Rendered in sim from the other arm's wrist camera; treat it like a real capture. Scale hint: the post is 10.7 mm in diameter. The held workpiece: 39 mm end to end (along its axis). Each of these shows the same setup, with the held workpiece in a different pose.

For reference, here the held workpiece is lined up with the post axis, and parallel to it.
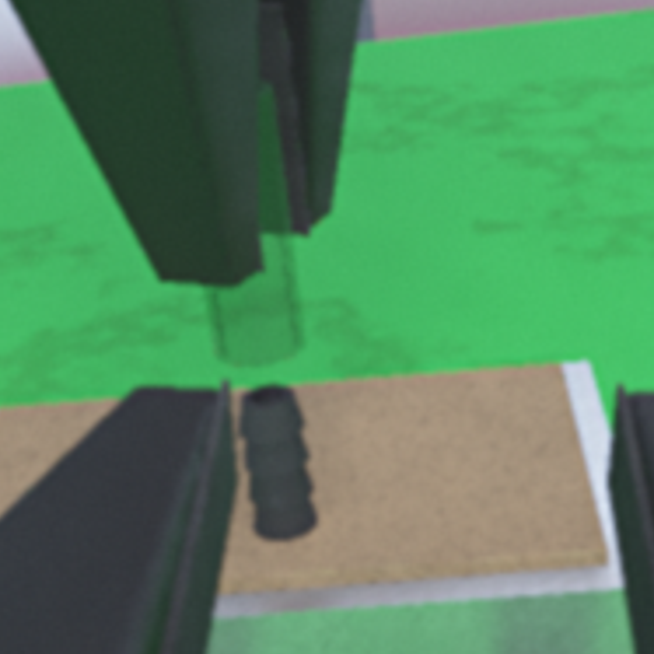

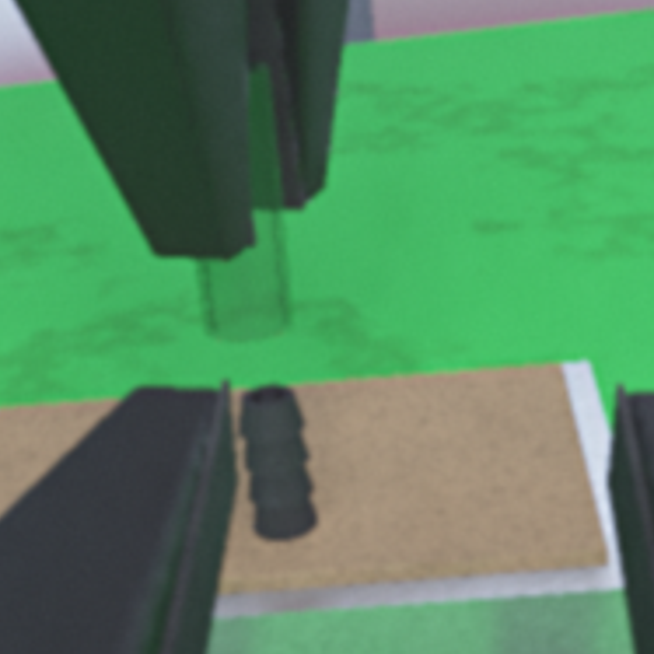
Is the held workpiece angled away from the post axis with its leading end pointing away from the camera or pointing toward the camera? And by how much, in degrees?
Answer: toward, 3 degrees
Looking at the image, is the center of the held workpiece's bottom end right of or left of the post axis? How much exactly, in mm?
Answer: left, 1.1 mm
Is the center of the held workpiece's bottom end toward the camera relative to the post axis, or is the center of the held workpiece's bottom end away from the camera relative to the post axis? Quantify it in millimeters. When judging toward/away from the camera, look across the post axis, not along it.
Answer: away, 4.7 mm
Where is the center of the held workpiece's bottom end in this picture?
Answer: x=249, y=326
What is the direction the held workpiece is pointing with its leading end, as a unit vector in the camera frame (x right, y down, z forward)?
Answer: [0.06, 0.93, 0.36]
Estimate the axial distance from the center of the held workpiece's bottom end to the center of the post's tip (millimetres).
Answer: 9.8 mm

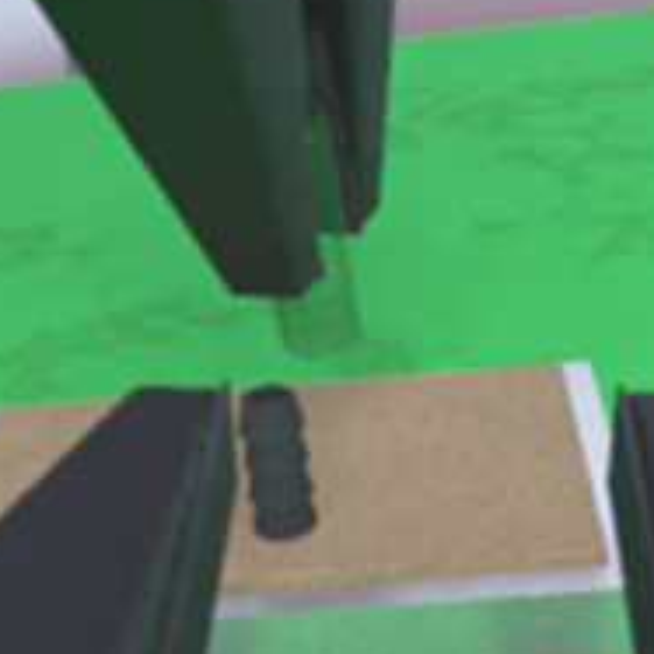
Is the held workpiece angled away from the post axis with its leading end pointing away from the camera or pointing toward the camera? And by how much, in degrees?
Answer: away, 7 degrees
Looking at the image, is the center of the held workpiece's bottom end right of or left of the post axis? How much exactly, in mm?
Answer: right, 9.8 mm
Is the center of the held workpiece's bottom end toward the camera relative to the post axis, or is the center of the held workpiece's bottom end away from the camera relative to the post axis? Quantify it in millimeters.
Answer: away, 16.7 mm
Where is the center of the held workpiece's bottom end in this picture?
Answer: x=321, y=337
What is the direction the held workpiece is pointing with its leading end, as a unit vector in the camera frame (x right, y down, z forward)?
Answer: [0.12, 0.84, 0.52]
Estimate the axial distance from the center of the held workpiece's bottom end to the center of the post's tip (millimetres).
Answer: 1.0 mm

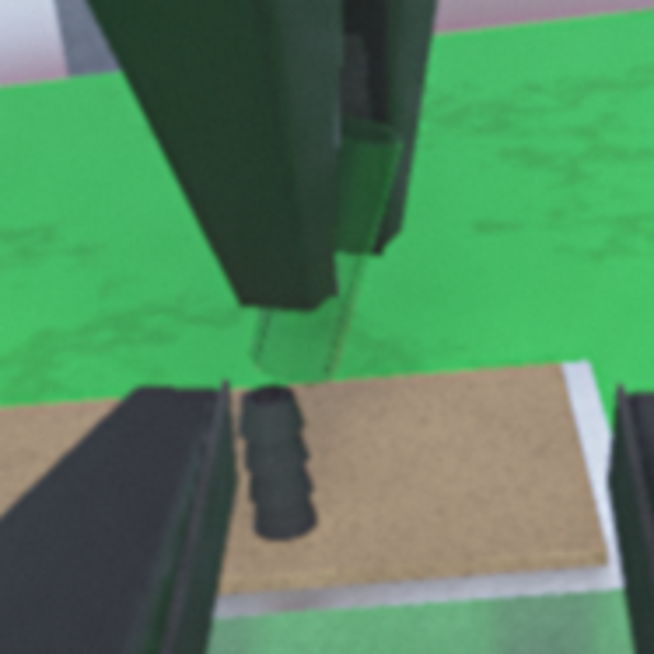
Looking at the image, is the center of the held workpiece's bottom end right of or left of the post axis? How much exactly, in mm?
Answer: right, 4.4 mm
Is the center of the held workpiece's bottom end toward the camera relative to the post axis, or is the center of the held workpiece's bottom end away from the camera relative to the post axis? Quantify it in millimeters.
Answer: away, 4.7 mm
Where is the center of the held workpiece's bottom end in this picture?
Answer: x=291, y=364
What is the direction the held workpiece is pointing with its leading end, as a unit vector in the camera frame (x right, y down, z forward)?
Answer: [-0.28, 0.88, 0.39]
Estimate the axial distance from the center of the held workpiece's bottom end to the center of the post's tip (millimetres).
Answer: 2.5 mm

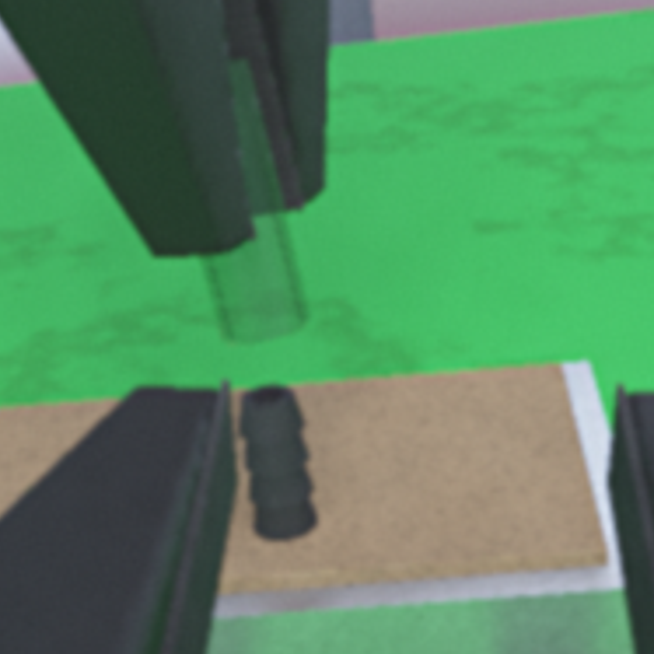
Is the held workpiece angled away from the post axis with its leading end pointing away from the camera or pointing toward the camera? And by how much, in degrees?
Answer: toward, 7 degrees
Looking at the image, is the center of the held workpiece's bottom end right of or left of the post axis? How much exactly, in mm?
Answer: right, 1.4 mm
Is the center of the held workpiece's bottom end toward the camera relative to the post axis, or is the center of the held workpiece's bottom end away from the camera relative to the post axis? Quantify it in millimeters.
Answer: away, 0.7 mm
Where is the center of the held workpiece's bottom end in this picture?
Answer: x=266, y=328
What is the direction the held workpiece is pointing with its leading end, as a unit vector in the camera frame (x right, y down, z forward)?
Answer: [0.21, 0.93, 0.31]
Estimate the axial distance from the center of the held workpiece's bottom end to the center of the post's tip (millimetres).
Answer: 10.8 mm

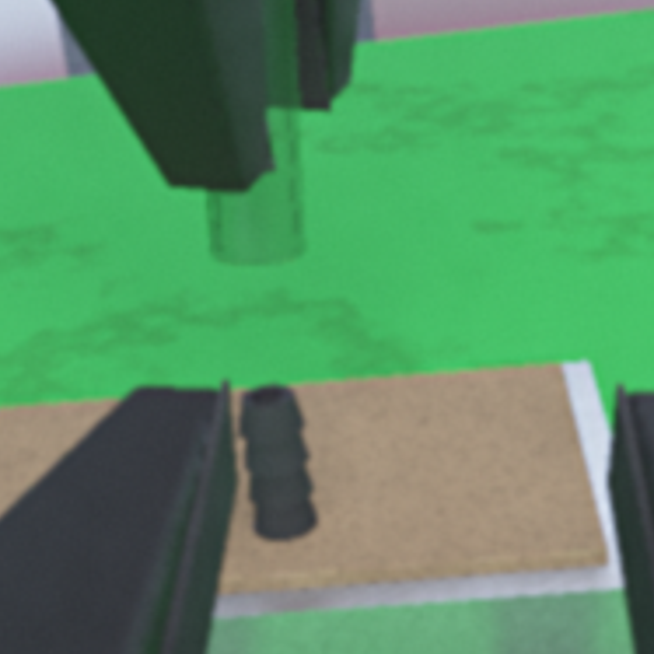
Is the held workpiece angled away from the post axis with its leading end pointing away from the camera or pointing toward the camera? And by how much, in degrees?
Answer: toward, 4 degrees
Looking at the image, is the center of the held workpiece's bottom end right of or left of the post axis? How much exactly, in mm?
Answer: right, 1.7 mm
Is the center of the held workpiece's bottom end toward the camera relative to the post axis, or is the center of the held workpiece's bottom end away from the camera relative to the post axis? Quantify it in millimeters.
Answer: toward, 1.2 mm
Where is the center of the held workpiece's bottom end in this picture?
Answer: x=258, y=252
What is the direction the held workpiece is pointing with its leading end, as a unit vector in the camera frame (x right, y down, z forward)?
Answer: [0.02, 0.94, 0.34]
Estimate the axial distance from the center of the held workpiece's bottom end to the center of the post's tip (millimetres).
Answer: 23.5 mm

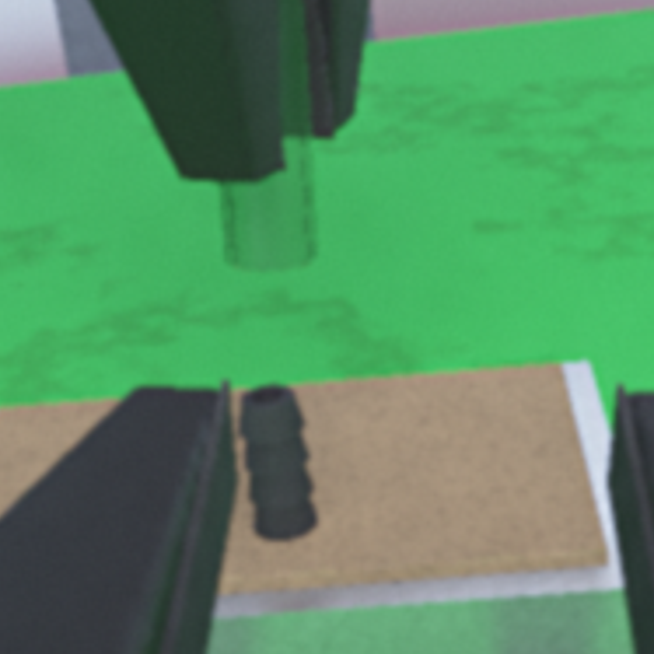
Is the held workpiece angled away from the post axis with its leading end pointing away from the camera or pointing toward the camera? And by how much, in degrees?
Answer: toward, 4 degrees
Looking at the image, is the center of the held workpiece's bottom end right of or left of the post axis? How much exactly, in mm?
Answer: right, 3.6 mm
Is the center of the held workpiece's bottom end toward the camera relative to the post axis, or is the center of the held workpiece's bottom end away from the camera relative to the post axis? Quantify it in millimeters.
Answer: away, 2.8 mm
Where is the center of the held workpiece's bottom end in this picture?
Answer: x=272, y=259
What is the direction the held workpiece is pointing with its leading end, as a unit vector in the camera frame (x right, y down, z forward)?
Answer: [0.03, 0.94, 0.34]
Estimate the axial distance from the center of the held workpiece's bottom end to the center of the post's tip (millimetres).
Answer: 20.8 mm

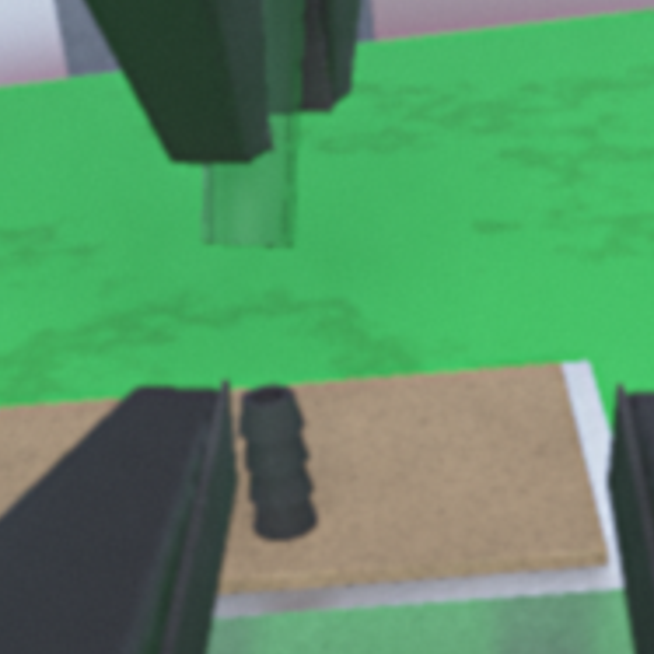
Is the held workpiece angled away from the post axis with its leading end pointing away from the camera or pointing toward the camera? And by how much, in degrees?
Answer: toward, 18 degrees
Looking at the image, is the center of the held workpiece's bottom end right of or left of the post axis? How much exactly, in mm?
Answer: right, 0.4 mm
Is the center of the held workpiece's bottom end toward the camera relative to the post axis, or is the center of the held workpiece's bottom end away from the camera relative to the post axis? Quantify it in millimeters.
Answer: away, 3.7 mm
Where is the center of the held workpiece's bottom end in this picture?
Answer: x=247, y=245
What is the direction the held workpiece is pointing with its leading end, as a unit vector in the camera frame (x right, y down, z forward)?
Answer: [-0.05, 0.99, 0.09]
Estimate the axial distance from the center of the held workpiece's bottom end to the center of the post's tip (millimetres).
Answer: 23.1 mm
